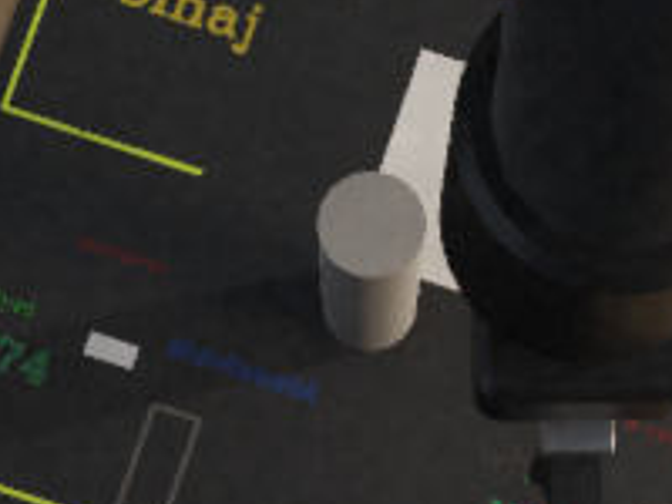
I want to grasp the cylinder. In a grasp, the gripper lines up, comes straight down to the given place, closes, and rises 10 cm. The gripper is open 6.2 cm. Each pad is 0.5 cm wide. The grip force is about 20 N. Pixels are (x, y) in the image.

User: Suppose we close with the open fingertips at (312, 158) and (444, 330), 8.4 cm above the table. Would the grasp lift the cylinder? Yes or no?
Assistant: Yes
